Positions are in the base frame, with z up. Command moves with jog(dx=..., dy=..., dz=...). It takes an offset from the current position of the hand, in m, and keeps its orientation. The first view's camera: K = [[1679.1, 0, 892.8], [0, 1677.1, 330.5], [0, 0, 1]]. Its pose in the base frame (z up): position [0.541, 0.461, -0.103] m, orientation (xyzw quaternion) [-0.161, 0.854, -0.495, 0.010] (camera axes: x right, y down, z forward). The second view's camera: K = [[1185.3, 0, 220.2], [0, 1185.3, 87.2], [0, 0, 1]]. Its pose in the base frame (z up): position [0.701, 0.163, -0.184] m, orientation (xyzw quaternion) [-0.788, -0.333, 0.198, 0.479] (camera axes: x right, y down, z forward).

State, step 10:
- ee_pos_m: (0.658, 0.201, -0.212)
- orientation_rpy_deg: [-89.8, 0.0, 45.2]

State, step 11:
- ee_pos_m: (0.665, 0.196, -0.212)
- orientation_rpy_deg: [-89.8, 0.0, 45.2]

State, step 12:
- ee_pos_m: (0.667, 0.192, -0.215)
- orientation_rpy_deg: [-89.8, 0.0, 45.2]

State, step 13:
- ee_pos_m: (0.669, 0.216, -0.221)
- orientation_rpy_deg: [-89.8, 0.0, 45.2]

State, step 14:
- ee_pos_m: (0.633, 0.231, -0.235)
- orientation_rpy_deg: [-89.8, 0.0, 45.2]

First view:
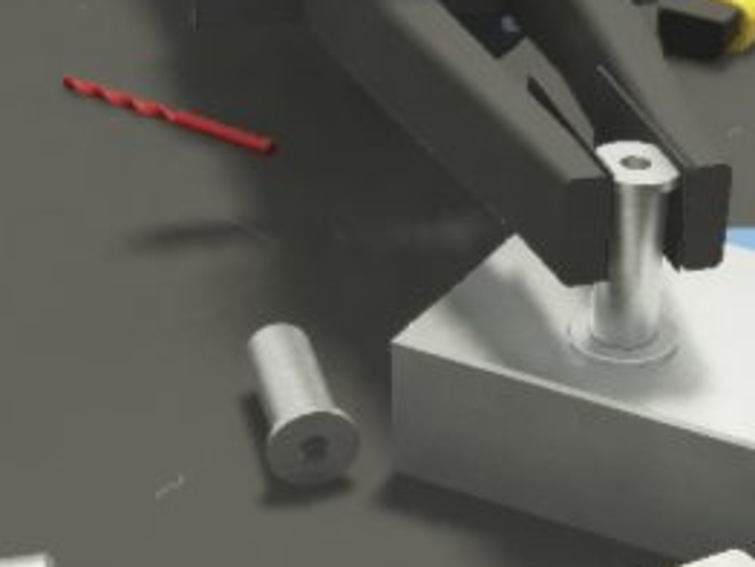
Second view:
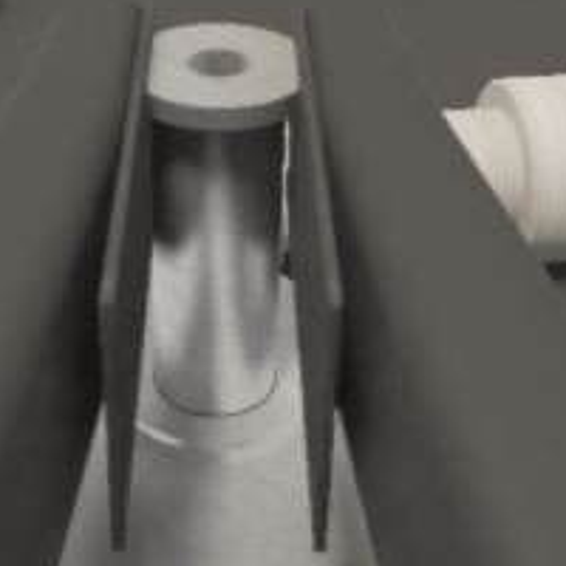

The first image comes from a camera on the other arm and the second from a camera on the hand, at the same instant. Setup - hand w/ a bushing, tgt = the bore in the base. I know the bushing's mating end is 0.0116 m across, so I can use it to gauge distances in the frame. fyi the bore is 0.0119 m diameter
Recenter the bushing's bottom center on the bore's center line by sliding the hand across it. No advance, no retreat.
jog(dx=0.000, dy=0.000, dz=0.000)
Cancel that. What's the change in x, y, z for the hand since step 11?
(-0.032, 0.035, -0.023)
